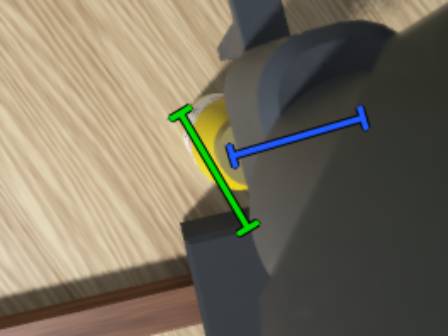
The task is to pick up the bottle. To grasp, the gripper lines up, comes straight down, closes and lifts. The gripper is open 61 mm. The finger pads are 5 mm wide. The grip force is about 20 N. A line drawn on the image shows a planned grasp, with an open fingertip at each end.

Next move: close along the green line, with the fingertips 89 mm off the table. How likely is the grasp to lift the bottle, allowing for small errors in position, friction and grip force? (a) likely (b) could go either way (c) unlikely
c
